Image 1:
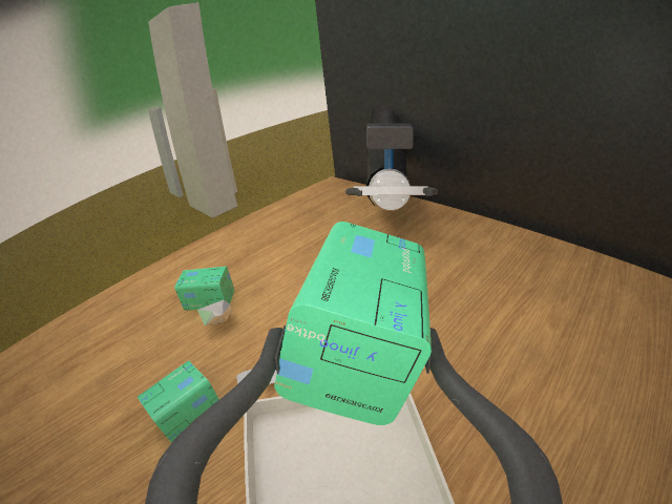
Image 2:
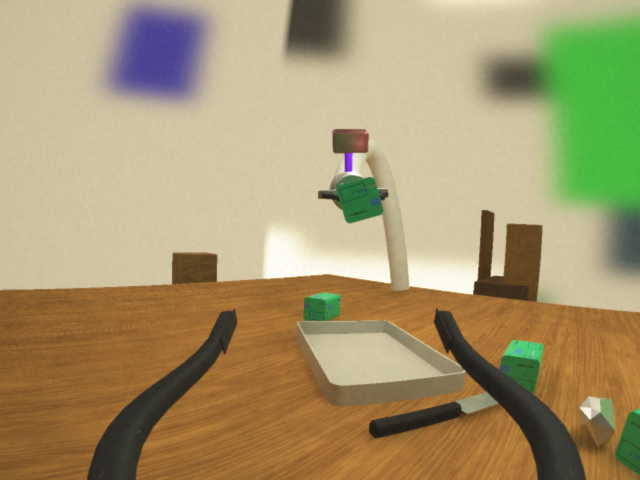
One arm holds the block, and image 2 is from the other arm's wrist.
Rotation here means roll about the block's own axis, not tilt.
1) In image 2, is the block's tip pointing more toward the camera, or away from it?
Toward

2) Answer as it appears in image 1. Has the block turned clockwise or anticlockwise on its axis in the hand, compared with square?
Clockwise

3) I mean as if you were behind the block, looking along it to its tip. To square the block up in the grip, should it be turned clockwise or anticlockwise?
Anticlockwise

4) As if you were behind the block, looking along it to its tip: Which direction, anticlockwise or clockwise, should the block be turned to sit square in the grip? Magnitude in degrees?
Anticlockwise, 15°

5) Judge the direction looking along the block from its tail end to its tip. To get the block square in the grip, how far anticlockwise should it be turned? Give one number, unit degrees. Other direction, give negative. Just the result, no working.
15
